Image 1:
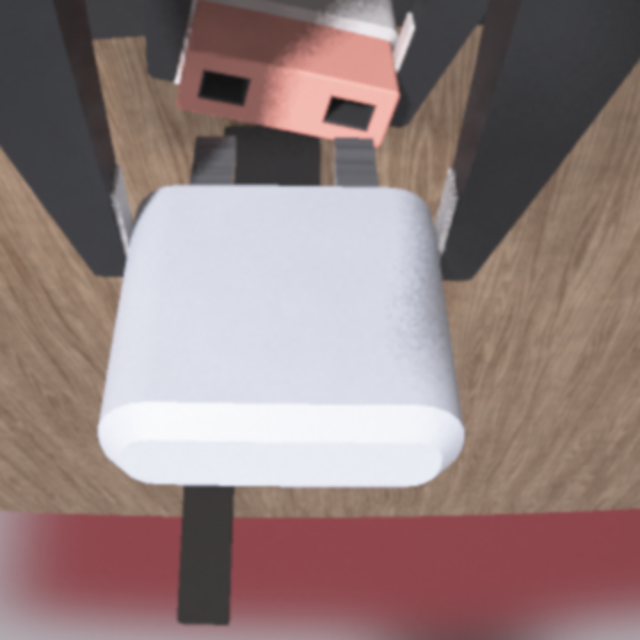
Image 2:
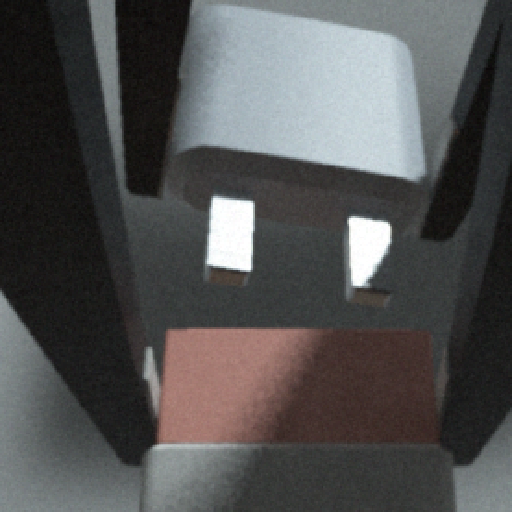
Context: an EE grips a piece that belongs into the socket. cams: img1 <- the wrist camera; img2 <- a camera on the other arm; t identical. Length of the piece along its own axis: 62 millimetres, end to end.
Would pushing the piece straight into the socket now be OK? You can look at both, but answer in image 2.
Not yet. Twist the piece 13° clockwise, as seen from its tail end. Then push it straight in.
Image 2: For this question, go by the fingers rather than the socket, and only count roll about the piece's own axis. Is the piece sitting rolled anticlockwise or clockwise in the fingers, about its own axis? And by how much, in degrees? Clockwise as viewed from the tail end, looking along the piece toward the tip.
0°
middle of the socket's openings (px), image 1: (287, 100)
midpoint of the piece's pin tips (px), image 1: (284, 144)
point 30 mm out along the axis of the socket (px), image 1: (286, 214)
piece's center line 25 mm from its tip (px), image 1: (283, 249)
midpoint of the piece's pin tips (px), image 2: (299, 288)
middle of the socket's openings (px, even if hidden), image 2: (297, 353)
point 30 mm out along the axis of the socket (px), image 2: (297, 201)
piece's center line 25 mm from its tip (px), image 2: (299, 171)
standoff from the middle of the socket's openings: 12.2 mm
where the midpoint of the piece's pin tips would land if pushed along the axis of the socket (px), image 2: (299, 354)
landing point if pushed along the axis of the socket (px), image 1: (285, 102)
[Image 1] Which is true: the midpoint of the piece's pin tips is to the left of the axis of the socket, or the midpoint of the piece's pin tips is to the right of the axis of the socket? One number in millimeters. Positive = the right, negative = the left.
-0.3
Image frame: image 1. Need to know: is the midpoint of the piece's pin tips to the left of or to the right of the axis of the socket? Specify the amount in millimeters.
0.3 mm left
